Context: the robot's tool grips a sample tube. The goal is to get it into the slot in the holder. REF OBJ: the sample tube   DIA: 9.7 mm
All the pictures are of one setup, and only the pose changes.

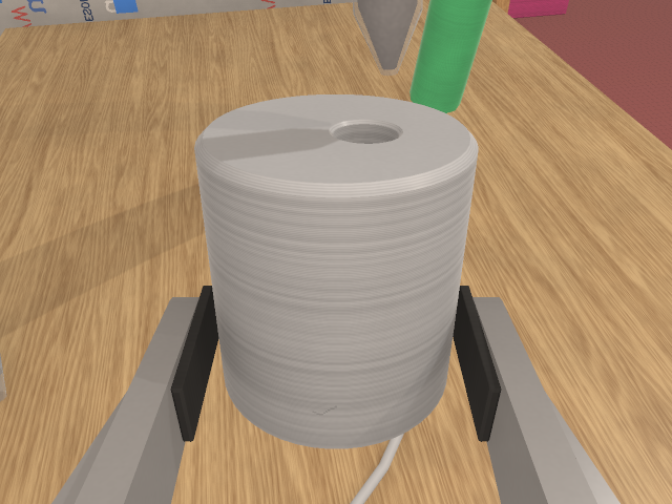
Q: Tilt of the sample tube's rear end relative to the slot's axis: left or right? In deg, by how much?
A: 4.4° left
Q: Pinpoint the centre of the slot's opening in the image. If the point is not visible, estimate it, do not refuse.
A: [365, 130]
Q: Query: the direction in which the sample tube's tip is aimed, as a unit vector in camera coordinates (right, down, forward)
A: [0.08, 0.82, 0.56]

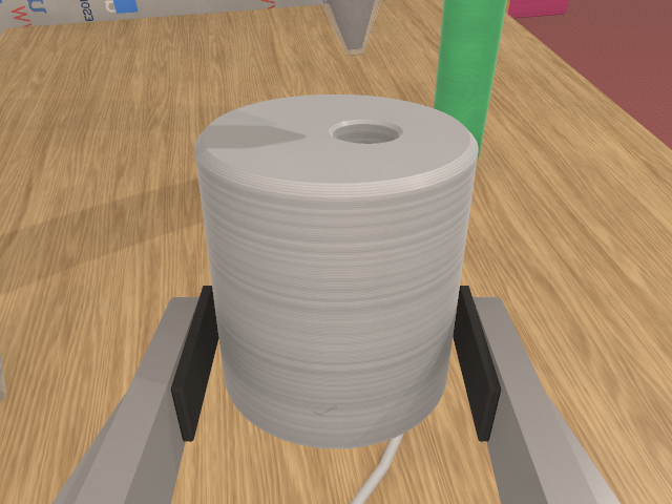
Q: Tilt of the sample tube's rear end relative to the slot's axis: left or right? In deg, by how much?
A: 4.9° left
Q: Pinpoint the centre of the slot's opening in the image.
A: [365, 130]
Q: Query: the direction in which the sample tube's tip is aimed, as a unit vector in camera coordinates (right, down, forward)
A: [0.07, 0.95, 0.29]

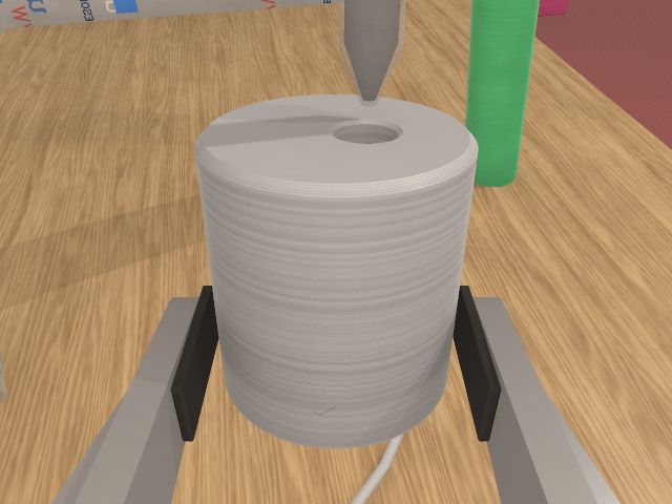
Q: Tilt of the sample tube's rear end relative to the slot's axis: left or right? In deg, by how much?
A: 0.0°
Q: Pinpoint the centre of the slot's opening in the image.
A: [365, 130]
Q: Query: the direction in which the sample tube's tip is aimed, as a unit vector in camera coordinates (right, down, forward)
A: [0.00, 0.86, 0.51]

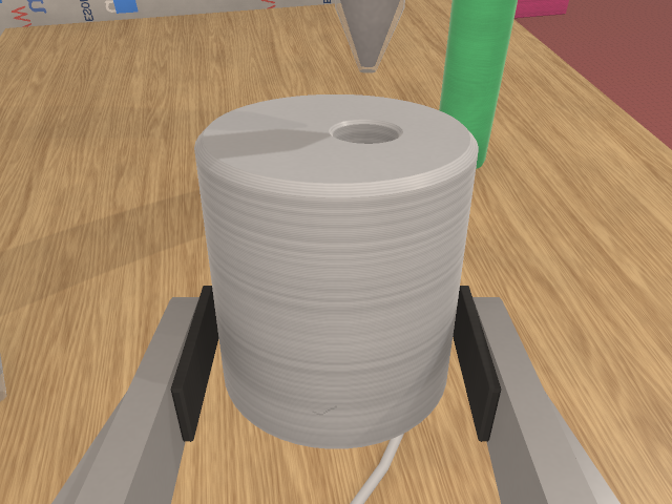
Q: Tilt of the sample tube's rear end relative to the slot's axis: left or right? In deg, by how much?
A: 0.0°
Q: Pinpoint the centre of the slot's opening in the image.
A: [365, 130]
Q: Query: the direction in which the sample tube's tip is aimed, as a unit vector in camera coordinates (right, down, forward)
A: [0.00, 0.86, 0.51]

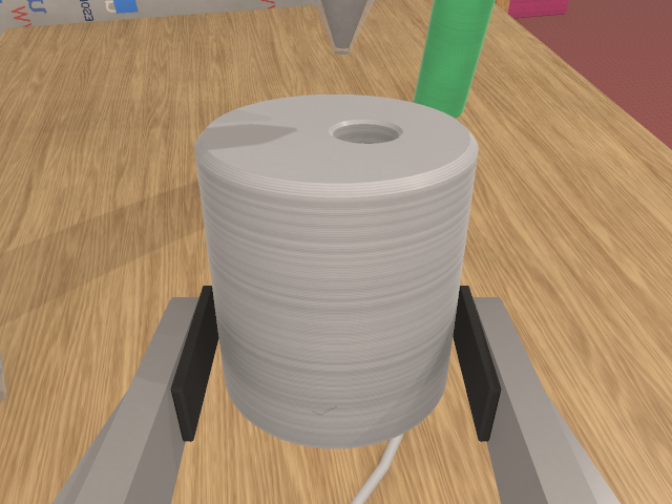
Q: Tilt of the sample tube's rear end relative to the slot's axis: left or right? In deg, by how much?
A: 1.7° right
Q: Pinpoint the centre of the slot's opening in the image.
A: [365, 130]
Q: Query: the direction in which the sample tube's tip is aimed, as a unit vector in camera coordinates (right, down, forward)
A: [-0.03, 0.86, 0.51]

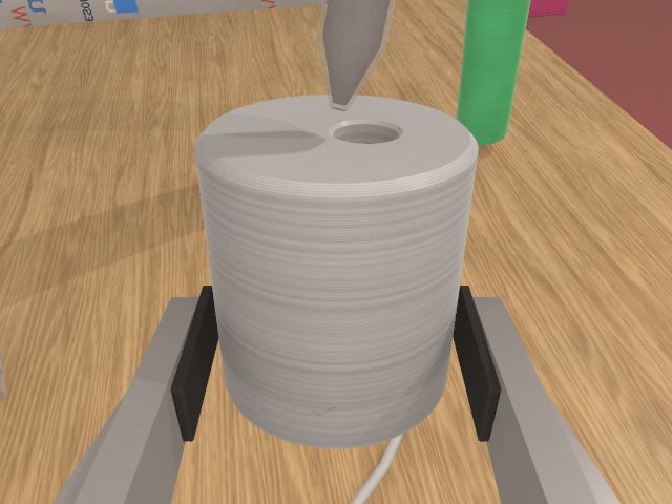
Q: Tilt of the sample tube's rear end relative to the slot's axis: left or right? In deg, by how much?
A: 10.4° right
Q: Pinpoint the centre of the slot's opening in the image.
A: [365, 130]
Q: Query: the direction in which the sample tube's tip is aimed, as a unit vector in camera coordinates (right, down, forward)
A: [-0.19, 0.91, 0.37]

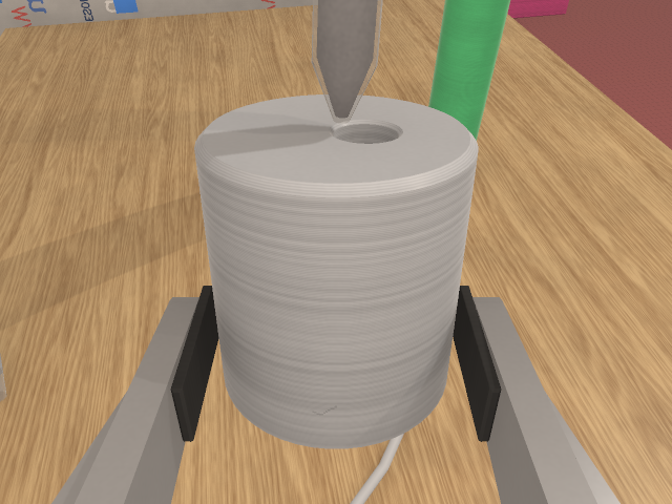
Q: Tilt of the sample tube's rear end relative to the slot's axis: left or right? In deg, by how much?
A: 2.5° right
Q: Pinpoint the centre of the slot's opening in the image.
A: [365, 130]
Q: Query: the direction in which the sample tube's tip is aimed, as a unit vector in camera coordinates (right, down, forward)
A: [-0.05, 0.84, 0.53]

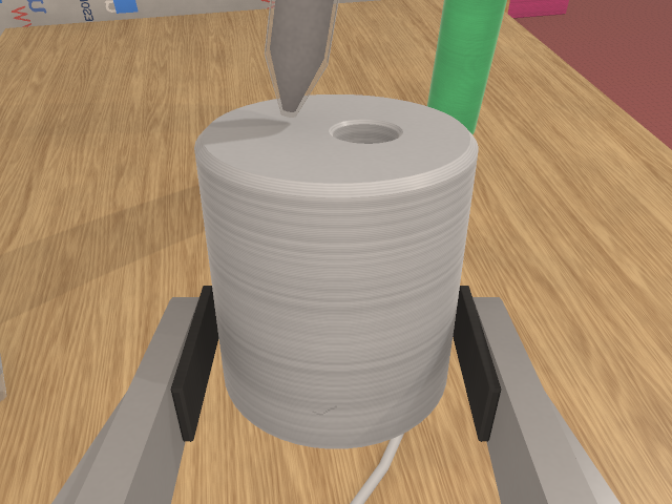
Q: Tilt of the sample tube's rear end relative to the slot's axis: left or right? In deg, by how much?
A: 10.1° right
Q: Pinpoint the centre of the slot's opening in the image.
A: [365, 130]
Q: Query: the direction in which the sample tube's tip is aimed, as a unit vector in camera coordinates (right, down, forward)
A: [-0.18, 0.85, 0.50]
